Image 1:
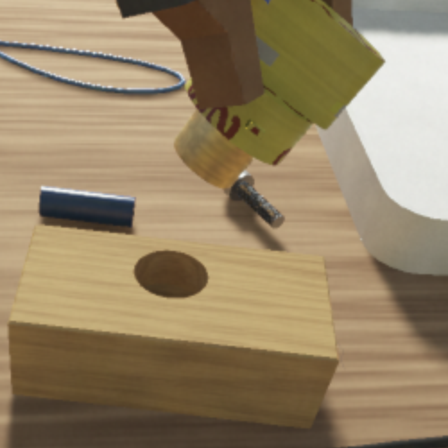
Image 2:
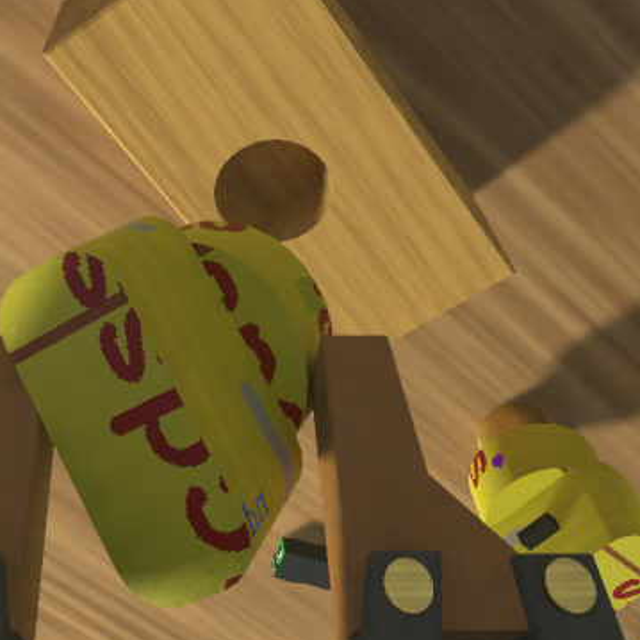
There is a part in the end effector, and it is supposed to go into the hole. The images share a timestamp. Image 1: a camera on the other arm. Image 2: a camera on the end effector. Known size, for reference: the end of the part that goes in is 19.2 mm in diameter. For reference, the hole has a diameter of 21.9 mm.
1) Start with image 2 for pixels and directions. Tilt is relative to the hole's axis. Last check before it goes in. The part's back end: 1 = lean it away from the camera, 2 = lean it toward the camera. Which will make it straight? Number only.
1
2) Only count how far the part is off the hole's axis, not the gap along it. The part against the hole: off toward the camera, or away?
toward the camera
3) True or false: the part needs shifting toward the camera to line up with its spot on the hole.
False
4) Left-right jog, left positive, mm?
-5.7 mm
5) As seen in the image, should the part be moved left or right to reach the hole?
Right
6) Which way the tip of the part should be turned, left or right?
It should be turned to the left.
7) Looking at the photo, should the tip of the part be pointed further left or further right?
It should be pointed further left.
